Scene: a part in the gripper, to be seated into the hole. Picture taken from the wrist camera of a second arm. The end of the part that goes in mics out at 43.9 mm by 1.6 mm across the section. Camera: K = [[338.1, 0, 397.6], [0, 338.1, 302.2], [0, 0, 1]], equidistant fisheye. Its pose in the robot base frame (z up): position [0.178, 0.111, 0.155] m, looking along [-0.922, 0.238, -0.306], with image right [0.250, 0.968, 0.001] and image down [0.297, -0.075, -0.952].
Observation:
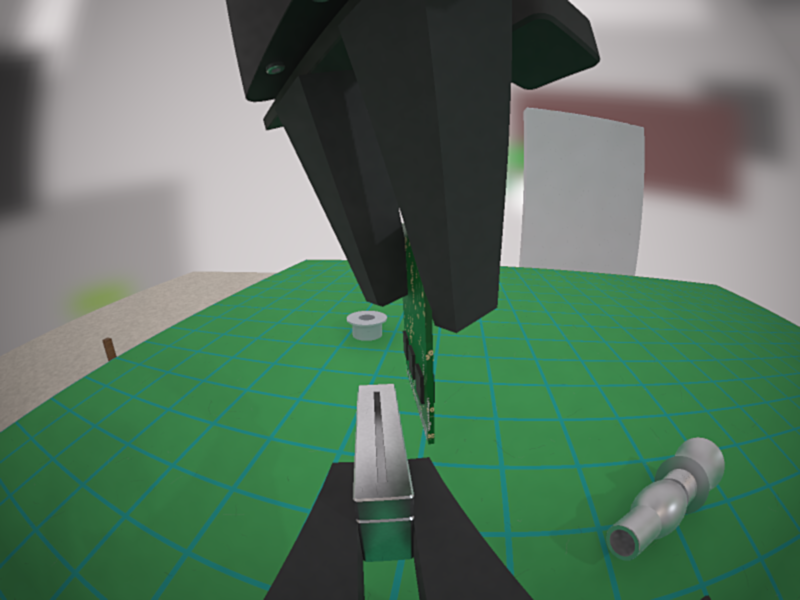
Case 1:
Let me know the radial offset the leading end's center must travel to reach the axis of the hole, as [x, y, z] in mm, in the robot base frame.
[9.2, -14.3, 0.7]

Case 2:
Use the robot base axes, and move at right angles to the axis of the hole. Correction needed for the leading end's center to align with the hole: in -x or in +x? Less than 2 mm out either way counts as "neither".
+x

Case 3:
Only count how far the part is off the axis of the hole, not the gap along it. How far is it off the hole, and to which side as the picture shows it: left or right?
11.6 mm to the right

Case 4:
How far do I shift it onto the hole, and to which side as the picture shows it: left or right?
11.6 mm to the left

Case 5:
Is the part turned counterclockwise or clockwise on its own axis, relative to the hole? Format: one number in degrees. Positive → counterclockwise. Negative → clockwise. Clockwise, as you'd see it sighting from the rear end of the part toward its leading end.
1

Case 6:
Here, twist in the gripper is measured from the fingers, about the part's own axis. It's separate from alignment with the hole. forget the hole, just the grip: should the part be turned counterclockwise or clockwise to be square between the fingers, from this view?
counterclockwise

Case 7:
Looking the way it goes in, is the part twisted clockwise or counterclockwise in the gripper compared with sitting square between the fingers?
It's twisted clockwise in the gripper.

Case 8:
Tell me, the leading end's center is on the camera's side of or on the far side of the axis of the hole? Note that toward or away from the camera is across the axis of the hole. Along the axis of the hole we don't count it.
far side

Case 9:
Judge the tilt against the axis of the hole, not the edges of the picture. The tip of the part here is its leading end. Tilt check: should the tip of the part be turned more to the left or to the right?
left

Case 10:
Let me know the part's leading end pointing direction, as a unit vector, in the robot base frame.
[0.08, 0.04, -1.00]

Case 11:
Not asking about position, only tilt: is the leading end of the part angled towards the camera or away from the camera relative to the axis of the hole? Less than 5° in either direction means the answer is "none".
none

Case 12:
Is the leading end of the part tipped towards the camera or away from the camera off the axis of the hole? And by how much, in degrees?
away, 1°

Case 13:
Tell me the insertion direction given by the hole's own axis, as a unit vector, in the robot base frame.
[0.09, 0.00, -1.00]
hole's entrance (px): (378, 428)
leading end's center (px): (418, 402)
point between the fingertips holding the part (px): (424, 307)
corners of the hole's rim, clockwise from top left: (373, 391), (379, 391), (387, 482), (377, 482)
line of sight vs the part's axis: 59°
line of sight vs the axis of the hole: 56°
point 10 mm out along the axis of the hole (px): (377, 397)
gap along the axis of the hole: 1.0 mm
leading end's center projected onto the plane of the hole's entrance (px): (418, 404)
